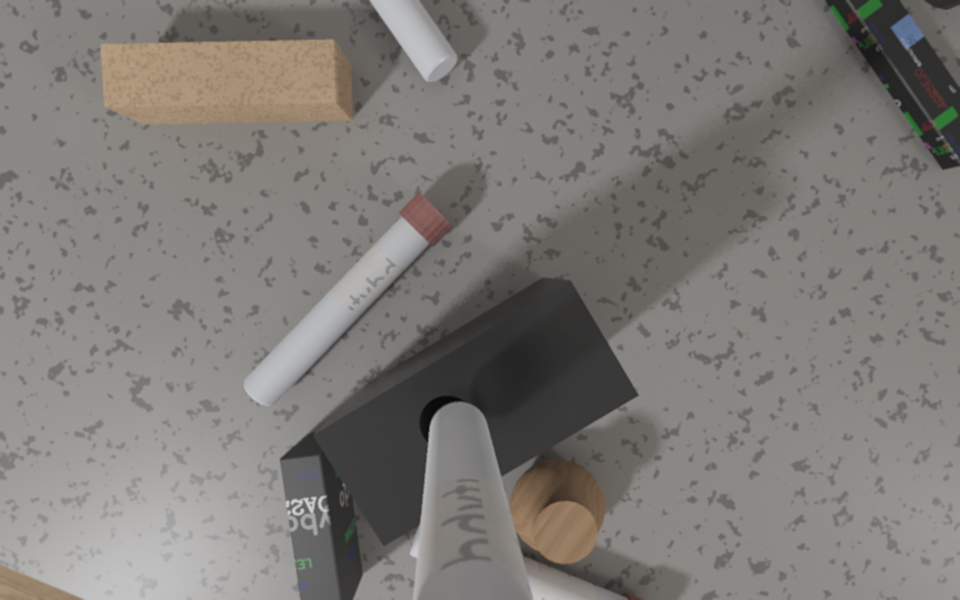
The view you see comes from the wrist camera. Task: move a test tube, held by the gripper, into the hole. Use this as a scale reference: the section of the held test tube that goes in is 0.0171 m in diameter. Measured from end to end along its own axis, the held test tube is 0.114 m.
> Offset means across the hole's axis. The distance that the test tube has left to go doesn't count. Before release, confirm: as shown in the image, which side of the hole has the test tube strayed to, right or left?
Right

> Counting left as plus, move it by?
3.9 mm

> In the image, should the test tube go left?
Yes

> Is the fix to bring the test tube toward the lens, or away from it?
Away from the lens, 1.7 mm.

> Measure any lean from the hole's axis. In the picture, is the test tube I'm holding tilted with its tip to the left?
Yes

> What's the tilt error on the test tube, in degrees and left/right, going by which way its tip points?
4° left
